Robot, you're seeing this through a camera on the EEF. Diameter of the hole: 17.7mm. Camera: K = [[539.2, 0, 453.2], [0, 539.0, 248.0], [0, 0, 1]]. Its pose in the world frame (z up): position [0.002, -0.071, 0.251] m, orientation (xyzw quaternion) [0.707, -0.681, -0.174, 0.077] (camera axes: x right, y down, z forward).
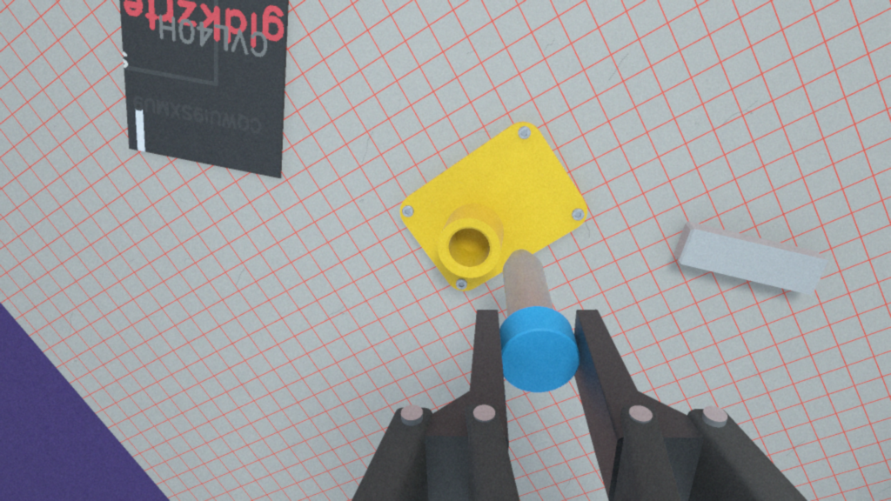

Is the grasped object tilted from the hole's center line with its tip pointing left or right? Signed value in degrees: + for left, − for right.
+7.4
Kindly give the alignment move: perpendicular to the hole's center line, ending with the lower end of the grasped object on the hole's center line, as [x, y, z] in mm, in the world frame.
[-6.0, 22.2, 0.0]
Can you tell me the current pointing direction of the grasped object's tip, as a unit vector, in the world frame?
[0.10, 0.12, -0.99]
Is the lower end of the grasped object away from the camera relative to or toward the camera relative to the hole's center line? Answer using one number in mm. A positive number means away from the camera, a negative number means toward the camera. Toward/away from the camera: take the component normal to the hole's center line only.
-9
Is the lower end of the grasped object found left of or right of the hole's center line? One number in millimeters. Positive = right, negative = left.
+21
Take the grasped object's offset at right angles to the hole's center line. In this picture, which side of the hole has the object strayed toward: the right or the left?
It has strayed toward the right.
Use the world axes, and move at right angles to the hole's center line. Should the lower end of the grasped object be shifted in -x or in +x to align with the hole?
-x
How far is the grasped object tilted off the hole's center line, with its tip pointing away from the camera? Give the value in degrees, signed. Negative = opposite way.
-4.8
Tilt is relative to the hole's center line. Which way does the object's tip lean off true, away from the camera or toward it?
Toward
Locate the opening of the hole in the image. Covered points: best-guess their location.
(468, 248)
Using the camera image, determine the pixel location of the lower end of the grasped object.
(520, 259)
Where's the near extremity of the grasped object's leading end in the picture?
(523, 249)
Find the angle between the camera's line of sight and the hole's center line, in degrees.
21.4
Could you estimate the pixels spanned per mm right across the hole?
2.4
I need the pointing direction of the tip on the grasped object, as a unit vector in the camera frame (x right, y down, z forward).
[0.03, -0.44, 0.90]
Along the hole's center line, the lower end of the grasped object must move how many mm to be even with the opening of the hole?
24 mm
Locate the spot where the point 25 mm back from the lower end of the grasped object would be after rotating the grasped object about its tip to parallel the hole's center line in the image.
(518, 287)
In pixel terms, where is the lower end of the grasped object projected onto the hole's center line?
(461, 270)
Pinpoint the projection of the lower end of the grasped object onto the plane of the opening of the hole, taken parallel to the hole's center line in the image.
(522, 238)
